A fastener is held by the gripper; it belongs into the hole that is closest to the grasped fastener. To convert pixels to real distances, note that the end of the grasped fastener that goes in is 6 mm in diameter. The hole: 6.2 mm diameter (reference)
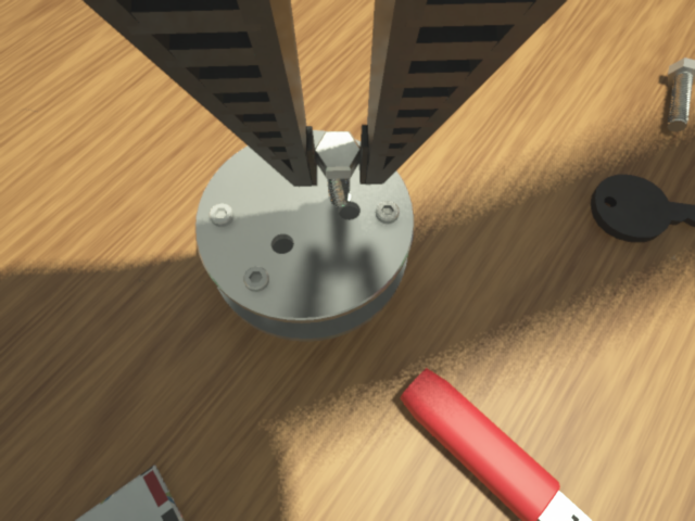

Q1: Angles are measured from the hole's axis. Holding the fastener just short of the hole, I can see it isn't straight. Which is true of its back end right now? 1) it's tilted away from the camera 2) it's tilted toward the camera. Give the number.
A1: 2
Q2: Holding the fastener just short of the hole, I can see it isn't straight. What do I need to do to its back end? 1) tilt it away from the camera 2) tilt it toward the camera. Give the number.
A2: 1
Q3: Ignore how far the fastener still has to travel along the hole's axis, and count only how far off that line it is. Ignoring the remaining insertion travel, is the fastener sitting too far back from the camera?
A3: Yes.
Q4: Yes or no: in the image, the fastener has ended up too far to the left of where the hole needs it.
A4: Yes
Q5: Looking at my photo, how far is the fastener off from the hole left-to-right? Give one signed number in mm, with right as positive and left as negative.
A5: -2.8 mm
